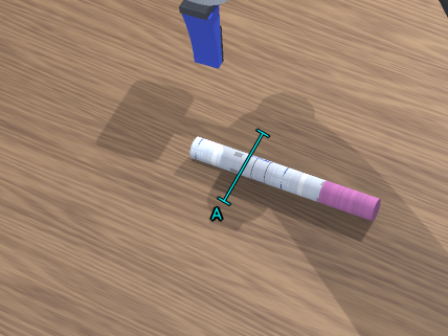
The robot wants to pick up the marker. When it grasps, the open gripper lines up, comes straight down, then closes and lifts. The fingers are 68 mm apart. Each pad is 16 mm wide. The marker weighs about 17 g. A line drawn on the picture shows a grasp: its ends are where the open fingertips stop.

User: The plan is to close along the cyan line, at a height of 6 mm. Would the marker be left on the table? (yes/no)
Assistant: no
